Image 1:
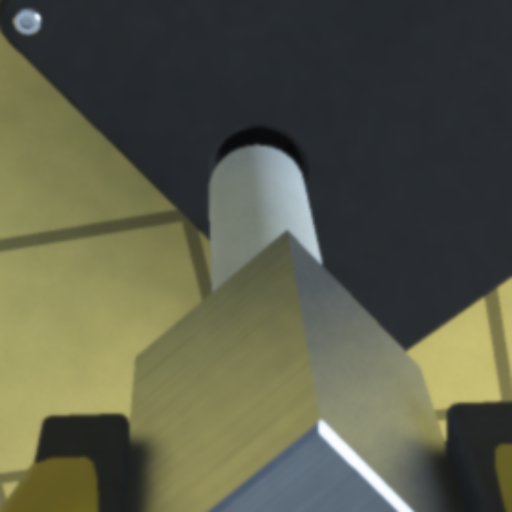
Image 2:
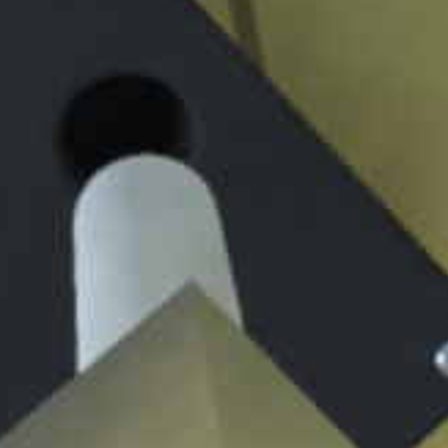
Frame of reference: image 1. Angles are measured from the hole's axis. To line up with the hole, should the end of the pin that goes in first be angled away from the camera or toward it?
toward

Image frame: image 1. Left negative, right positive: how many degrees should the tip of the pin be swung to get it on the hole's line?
4°

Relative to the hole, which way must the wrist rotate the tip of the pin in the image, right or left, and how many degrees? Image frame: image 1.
Right, 4 degrees

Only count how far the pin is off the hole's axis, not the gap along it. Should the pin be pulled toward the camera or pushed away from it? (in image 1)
pushed

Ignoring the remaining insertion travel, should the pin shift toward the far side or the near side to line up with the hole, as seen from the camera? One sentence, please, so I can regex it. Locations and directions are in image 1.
It should shift toward the far side.

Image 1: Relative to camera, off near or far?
Near
